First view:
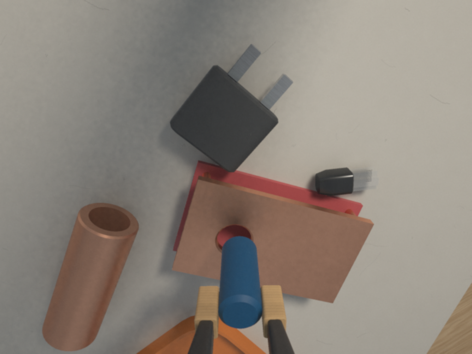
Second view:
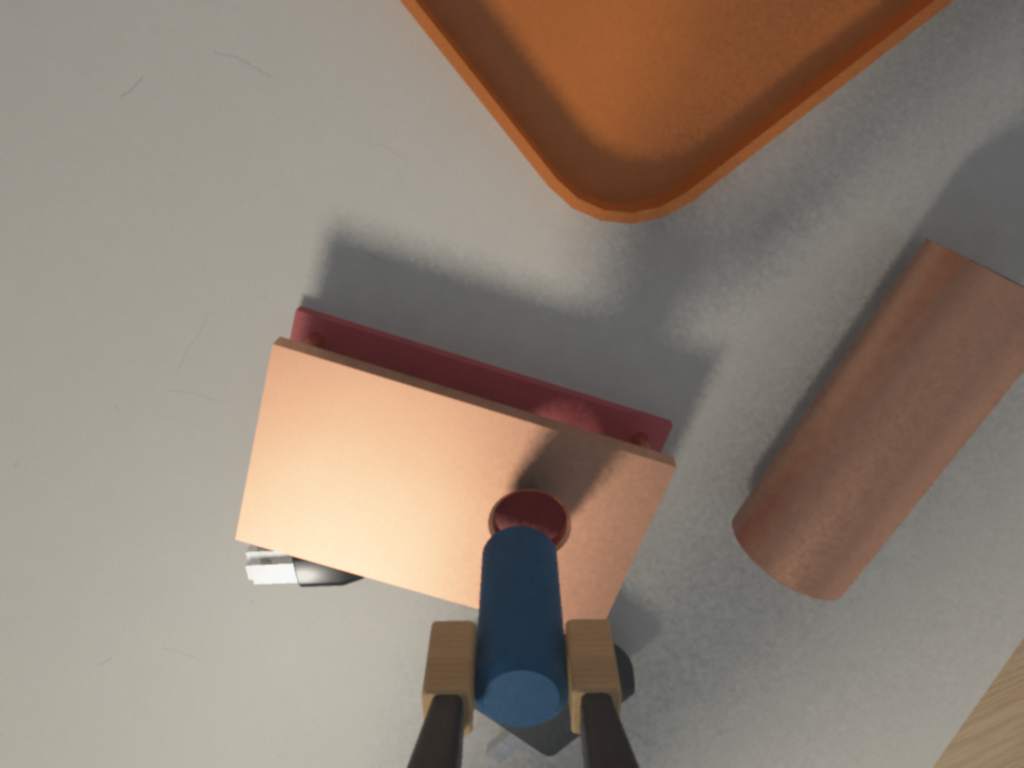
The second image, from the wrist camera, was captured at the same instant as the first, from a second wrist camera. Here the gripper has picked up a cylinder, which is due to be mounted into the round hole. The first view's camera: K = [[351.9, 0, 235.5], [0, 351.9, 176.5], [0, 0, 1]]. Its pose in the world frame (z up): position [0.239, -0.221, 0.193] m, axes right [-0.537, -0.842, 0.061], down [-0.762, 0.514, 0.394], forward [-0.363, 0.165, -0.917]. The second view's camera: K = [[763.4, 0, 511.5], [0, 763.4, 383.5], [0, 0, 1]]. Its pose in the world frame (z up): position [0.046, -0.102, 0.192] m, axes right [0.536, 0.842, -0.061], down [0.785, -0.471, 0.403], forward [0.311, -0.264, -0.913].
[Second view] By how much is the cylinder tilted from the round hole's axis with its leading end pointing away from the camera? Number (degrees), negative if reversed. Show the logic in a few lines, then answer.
Leading end at [519, 552]
30 mm back along its center line: [520, 637]
If it were straight, that would be at [512, 637]
The difference has a component of 0.9 px nearer to the camera
At about 3.64 px/mm, that's 0.9 / 3.64 = 0.2 mm
Its tail end leans asin(0.2 / 30) = 0° that way
Answer: 0
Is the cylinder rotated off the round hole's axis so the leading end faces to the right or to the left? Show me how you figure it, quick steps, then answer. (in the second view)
Leading end at [519, 552]
30 mm back along its center line: [520, 637]
If it were straight, that would be at [512, 637]
The difference has a component of 8.5 px to the right
At about 4.67 px/mm, that's 8.5 / 4.67 = 1.8 mm
Its tail end leans asin(1.8 / 30) = 3° that way, so its leading end points to the left
Answer: Left
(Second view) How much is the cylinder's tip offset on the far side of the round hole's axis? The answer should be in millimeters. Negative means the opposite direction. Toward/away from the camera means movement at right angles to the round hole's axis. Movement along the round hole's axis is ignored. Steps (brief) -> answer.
The second view: leading end at [519, 552], round hole at [529, 524]
The first view: leading end at [239, 248], round hole at [234, 240]
Let g be the gap along the axis, d the offset away from the second view's camera, and s the offset to the right in the second view
s ≈ -2.0 mm
In the second view it looks 7.0 mm out along the axis: 0.56 g + 0.83 d + 0.01 s = 7.0
In the first view it looks 4.5 mm out along the axis: 0.55 g - 0.82 d - 0.12 s = 4.5
Solving: g = 10.1 mm, d = 1.6 mm
Answer: 1.6
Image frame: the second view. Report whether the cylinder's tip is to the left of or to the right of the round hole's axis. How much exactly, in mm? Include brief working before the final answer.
Leading end at [519, 552], round hole at [529, 524]
Gap along the axis ≈ 10.1 mm
Pushed straight in, it lands at [521, 529]
Its miss has a component of 7.8 px to the left
Scale that way ≈ 3.82 px/mm
Offset = 7.8 / 3.82 = 2.0 mm
Answer: Left, 2.0 mm
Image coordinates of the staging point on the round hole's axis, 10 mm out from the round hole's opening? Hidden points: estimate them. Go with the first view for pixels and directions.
[235, 251]
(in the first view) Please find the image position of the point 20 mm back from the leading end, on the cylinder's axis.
[239, 273]
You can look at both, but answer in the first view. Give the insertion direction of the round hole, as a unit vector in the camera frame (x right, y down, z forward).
[-0.06, -0.39, 0.92]
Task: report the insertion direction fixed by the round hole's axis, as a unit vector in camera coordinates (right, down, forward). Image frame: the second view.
[0.06, -0.40, 0.91]
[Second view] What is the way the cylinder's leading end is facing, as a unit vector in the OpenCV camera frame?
[0.00, -0.40, 0.92]
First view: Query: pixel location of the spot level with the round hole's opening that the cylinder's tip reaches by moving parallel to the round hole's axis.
[238, 238]
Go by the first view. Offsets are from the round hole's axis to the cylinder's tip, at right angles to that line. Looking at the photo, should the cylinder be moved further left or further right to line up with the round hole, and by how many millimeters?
Further left, 2.3 mm
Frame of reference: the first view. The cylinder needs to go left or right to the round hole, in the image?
Left
